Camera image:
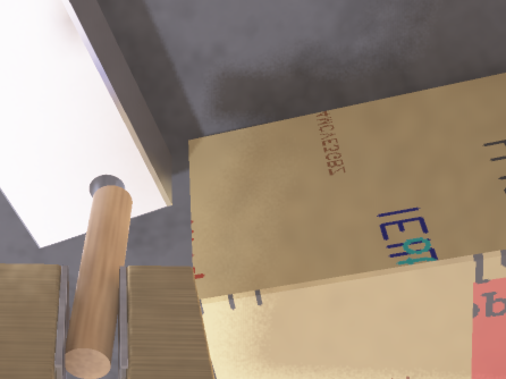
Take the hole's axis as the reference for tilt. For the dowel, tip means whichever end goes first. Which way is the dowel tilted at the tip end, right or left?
Right

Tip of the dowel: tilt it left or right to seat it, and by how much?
Left by 3°

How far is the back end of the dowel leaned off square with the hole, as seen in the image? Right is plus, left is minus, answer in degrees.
-3°

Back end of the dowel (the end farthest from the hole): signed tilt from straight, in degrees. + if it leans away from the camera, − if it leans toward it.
2°

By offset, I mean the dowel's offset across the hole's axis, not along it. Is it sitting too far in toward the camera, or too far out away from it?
Too far in toward the camera

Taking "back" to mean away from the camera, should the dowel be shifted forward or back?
back

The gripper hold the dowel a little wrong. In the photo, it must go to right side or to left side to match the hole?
Left side
